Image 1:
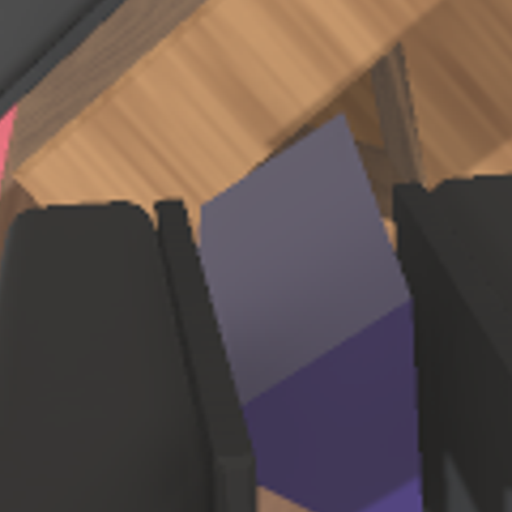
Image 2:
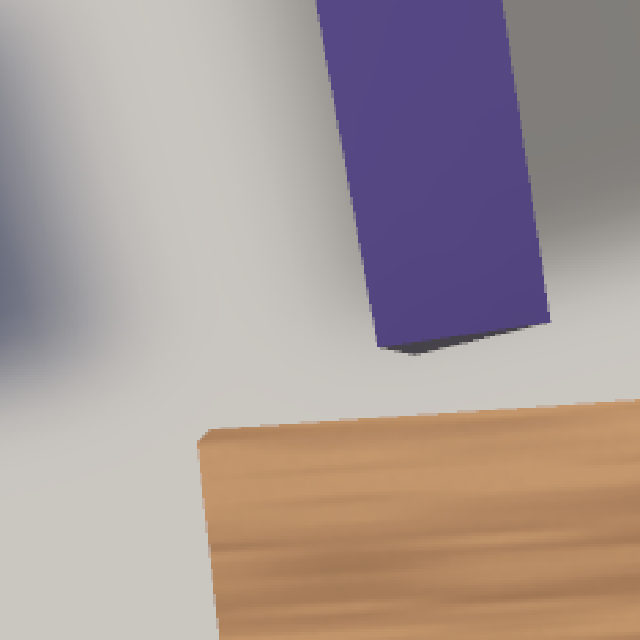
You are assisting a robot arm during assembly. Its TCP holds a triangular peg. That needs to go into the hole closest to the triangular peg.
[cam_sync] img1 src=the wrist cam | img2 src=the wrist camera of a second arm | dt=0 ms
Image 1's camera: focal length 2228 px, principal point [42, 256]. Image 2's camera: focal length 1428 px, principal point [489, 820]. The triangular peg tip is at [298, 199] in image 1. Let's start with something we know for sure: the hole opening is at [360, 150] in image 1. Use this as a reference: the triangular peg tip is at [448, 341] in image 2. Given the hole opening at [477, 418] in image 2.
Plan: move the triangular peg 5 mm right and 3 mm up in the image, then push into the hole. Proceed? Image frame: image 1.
Not yet. Swing the triangular peg's rear end 4 degrees right and 4 degrees down in the image, pivoting on its tip. Twist it 8 degrees counterclockwise, as seen from its rear end. Then make that move, and slide it straight in.
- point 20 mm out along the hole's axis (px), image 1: [395, 213]
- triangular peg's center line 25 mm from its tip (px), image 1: [308, 262]
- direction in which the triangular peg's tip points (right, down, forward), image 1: [0.09, -0.19, 0.98]
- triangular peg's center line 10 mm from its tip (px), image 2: [422, 192]
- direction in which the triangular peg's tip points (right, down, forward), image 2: [0.17, 0.95, 0.25]
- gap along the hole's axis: 5 mm
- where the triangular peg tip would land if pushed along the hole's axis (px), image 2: [453, 418]
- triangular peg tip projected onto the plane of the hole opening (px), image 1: [292, 183]
